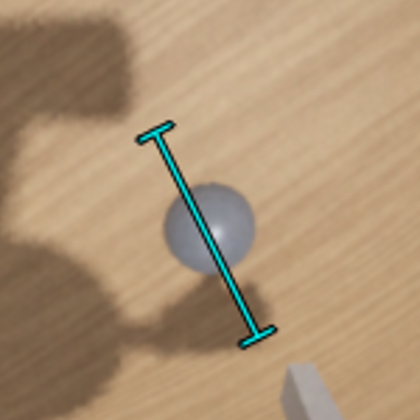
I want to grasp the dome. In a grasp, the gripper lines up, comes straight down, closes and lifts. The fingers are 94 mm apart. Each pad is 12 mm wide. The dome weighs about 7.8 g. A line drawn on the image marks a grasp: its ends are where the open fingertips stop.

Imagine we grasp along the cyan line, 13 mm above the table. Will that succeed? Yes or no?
No
